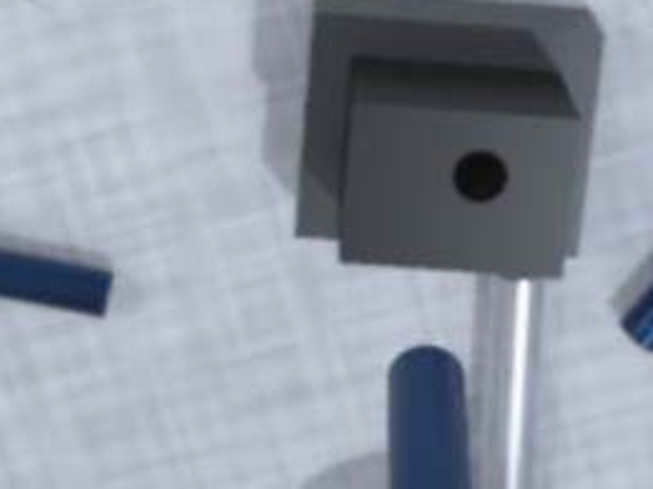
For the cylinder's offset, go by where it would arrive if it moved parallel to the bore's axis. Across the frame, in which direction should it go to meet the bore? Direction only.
right
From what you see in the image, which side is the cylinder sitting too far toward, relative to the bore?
The left
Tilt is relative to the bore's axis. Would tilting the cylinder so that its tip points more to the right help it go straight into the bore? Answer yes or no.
no
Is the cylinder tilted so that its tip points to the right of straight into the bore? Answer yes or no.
yes
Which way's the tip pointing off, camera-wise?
Toward the camera.
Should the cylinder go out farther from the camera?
Yes
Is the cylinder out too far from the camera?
No
